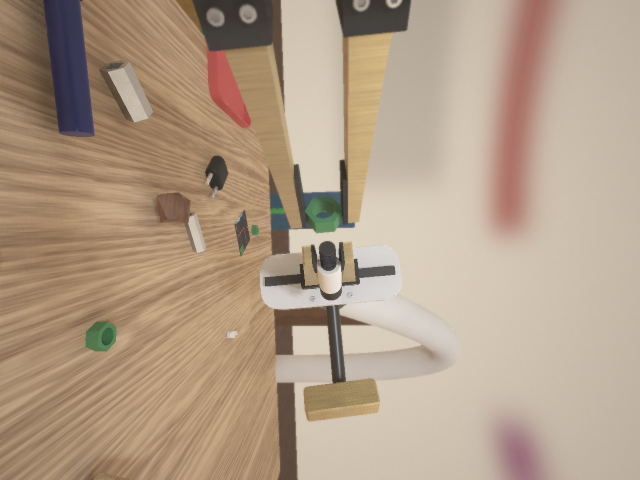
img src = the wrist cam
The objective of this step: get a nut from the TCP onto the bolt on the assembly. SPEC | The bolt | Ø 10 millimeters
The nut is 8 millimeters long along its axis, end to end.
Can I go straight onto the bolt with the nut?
Yes. It's lined up and straight, so guide it straight on.
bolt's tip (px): (327,247)
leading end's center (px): (324,220)
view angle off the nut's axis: 37°
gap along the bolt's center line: 26 mm
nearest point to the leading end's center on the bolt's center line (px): (324,220)
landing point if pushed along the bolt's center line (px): (327,247)
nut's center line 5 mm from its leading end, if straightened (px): (323,213)
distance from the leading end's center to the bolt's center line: 0 mm
